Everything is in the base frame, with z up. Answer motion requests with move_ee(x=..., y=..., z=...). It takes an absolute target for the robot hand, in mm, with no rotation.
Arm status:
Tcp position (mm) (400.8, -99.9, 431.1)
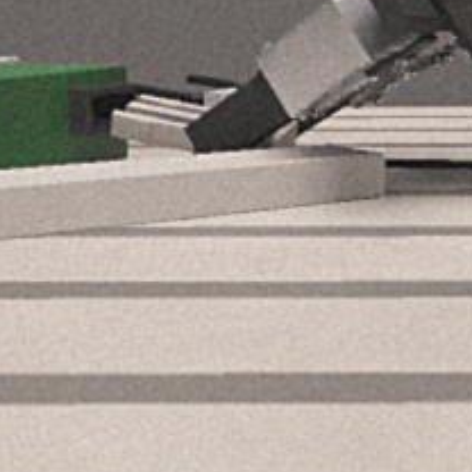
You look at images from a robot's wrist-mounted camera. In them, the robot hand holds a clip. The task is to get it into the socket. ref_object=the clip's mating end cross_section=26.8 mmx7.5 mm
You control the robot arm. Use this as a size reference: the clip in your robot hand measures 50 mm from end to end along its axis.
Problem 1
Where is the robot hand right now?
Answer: (400.8, -99.9, 431.1)
